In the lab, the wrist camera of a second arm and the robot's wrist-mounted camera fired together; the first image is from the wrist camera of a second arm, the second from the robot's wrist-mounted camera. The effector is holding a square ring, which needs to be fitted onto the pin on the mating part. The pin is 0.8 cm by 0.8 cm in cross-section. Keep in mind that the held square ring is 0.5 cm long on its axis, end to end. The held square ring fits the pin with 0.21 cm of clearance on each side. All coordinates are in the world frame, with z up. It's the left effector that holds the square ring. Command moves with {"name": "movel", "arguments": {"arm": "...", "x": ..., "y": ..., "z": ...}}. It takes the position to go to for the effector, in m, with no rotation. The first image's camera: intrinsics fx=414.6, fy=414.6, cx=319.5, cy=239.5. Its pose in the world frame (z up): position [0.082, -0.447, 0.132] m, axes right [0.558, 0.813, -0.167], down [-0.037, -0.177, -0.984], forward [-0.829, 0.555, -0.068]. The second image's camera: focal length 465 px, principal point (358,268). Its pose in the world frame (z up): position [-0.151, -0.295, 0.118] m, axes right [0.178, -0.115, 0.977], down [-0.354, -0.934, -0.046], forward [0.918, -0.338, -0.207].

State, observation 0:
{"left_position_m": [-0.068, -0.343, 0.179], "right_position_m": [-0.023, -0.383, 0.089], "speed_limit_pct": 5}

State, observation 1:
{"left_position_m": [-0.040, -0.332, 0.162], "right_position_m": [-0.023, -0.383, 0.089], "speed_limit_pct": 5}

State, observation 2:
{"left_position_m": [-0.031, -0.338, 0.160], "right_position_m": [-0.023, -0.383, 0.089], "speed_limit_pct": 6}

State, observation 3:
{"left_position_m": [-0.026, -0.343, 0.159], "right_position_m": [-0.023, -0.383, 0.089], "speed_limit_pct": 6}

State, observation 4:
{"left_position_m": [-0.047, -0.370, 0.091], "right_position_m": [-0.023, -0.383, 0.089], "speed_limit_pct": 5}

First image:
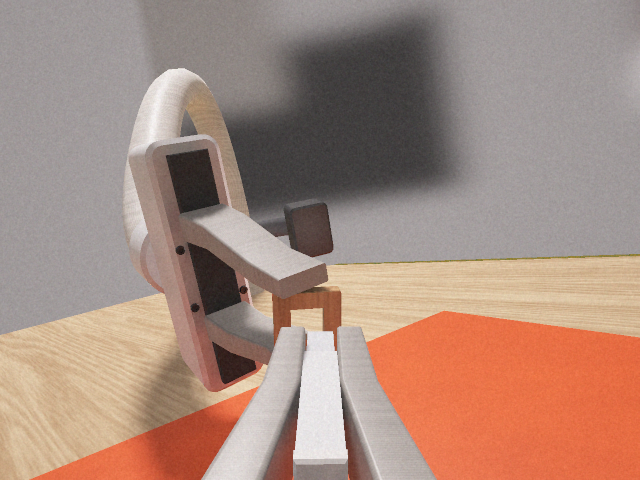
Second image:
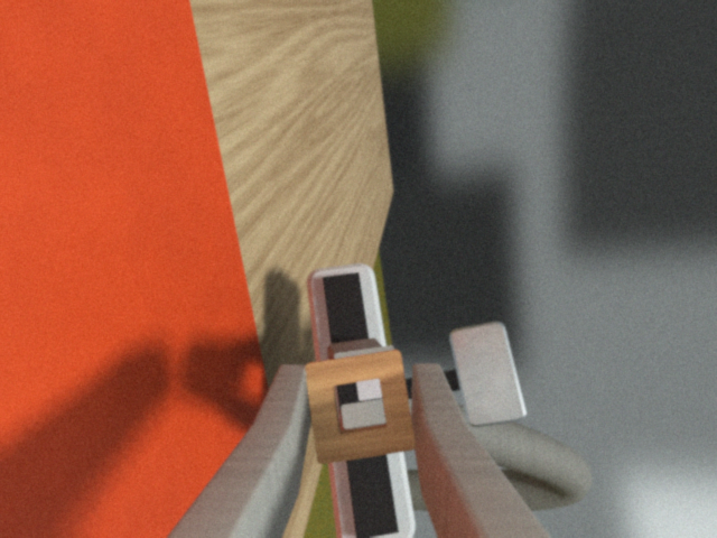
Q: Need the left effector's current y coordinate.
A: -0.370 m
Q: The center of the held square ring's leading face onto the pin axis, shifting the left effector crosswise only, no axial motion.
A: {"name": "movel", "arguments": {"arm": "left", "x": -0.044, "y": -0.366, "z": 0.092}}
